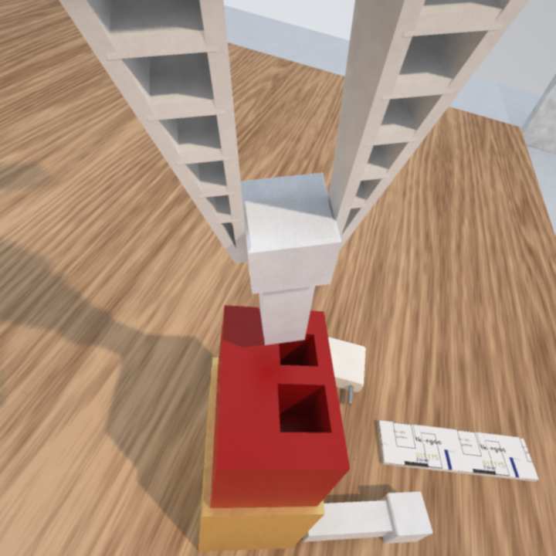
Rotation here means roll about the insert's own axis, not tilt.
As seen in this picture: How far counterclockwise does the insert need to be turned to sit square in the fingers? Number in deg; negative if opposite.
0
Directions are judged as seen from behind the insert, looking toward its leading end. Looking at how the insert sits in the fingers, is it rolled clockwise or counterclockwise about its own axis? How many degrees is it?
0°
